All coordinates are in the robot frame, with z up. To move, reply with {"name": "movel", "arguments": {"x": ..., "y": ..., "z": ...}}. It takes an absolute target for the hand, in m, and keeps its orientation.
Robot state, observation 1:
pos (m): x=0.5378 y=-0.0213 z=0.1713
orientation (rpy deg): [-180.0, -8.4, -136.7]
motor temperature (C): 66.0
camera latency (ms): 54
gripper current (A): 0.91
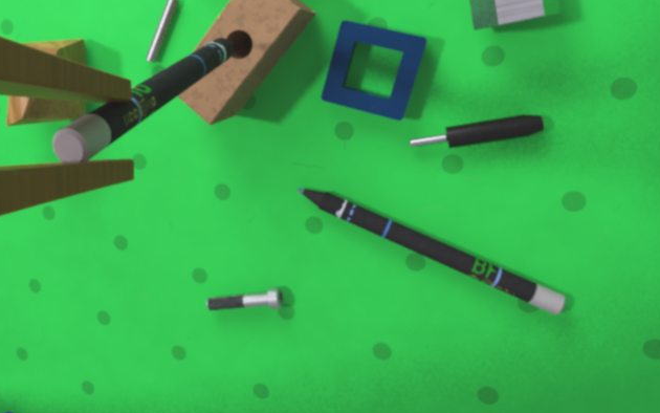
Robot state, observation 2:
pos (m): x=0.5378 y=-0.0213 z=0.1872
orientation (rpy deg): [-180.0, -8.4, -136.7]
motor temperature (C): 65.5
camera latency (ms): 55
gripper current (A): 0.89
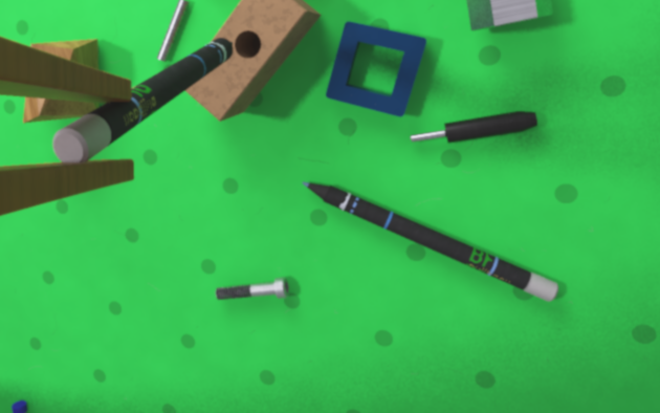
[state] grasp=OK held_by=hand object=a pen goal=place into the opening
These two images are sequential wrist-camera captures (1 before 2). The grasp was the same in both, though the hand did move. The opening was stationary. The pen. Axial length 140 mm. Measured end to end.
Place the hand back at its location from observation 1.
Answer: {"name": "movel", "arguments": {"x": 0.5378, "y": -0.0213, "z": 0.1713}}
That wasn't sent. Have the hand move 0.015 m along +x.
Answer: {"name": "movel", "arguments": {"x": 0.5528, "y": -0.0213, "z": 0.1872}}
